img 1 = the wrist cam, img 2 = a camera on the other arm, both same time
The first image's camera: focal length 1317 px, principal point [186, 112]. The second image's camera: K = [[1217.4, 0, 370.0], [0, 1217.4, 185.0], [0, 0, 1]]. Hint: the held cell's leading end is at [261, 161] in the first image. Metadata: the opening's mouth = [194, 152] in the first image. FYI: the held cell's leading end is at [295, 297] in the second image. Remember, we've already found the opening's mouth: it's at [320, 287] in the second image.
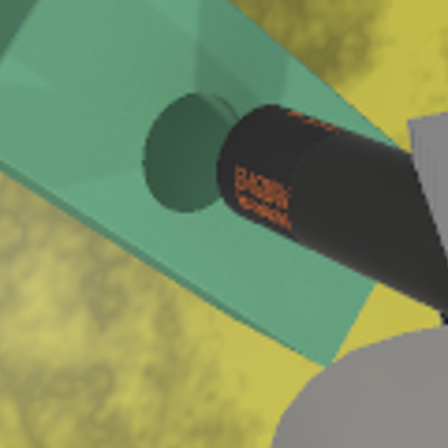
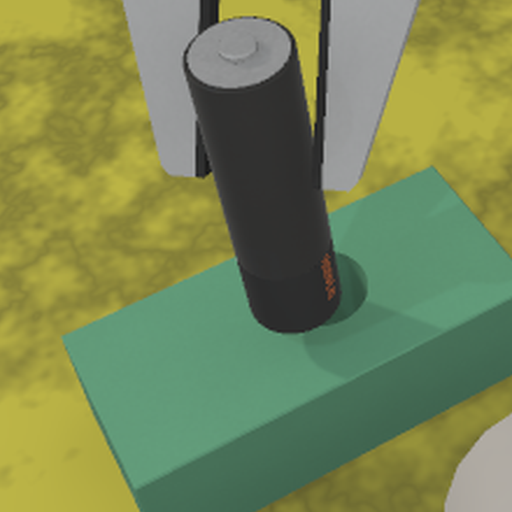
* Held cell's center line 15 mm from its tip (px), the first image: [344, 195]
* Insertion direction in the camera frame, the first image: [-0.57, -0.19, 0.80]
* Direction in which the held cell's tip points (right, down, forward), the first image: [-0.58, -0.23, 0.78]
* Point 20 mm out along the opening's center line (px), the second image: [309, 204]
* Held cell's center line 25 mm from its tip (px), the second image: [270, 187]
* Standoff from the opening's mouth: 5.0 mm
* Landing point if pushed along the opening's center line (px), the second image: [298, 316]
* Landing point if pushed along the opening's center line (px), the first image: [237, 152]

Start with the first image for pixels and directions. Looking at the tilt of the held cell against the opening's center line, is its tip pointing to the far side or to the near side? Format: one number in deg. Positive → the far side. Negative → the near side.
-1

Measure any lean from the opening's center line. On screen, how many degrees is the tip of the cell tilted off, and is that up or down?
2°, up

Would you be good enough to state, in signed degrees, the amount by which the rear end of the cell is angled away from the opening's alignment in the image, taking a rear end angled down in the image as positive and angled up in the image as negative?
+2°

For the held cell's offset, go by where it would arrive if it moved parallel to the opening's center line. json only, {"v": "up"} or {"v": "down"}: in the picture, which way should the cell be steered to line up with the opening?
{"v": "down"}

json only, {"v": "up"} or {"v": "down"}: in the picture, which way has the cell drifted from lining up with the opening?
{"v": "up"}

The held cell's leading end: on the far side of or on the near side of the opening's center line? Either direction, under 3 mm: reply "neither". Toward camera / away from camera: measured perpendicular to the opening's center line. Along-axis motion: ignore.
Far side

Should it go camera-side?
Yes.

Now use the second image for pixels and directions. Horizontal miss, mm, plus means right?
-4.1 mm

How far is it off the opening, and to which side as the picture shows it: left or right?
4.1 mm to the left
